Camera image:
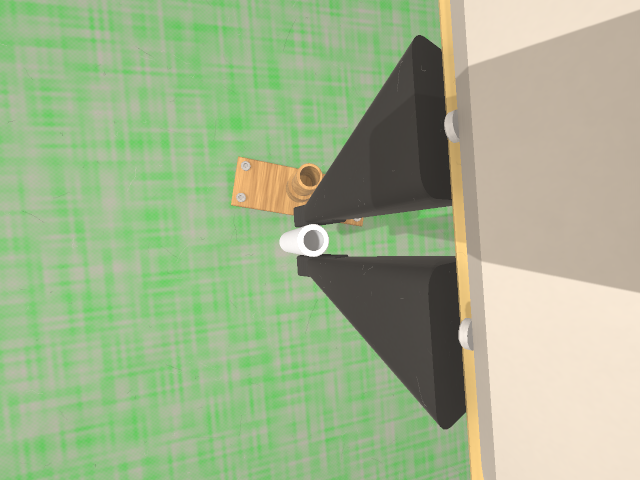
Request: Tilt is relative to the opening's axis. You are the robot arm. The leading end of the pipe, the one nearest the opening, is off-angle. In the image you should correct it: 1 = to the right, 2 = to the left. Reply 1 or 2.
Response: 1

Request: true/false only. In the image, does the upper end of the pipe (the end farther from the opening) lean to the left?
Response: false

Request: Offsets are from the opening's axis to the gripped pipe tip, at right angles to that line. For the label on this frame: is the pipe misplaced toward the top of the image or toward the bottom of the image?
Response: Bottom

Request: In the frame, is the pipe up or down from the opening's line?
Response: It's down from the line in the frame.

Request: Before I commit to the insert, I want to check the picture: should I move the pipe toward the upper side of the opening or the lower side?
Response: Move it toward the upper side in the picture.

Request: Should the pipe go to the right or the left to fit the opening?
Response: It should go to the right.

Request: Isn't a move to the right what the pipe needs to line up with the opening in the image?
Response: Yes
